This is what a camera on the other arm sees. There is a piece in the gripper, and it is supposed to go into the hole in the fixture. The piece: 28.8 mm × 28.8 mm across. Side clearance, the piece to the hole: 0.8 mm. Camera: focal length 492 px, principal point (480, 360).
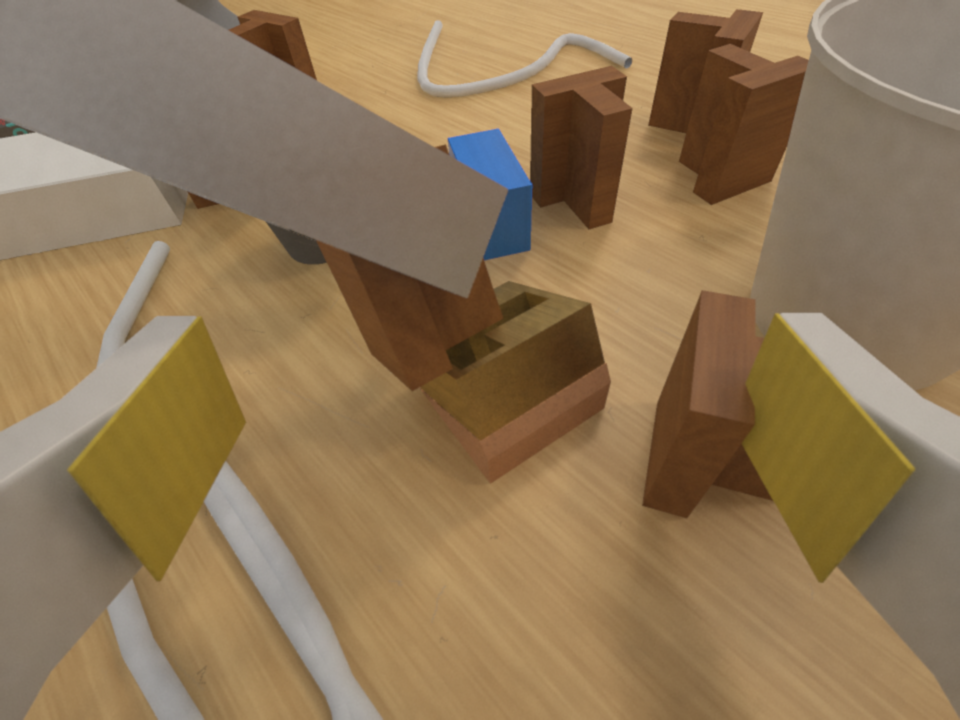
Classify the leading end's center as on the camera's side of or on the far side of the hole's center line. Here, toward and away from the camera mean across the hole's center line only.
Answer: Camera's side
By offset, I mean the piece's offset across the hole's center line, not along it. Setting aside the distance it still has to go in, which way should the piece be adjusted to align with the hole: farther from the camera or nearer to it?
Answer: Farther
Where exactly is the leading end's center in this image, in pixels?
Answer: (443, 341)
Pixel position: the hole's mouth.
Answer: (486, 321)
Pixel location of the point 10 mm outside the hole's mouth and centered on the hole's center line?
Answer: (473, 283)
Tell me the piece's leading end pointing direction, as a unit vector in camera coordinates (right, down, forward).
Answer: [0.31, 0.84, 0.44]
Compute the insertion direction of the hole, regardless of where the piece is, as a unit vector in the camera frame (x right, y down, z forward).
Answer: [0.31, 0.84, 0.44]
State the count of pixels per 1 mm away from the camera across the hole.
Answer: 1.6
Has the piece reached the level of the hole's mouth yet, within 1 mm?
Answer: Yes
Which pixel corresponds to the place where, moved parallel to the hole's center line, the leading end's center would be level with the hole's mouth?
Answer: (443, 342)
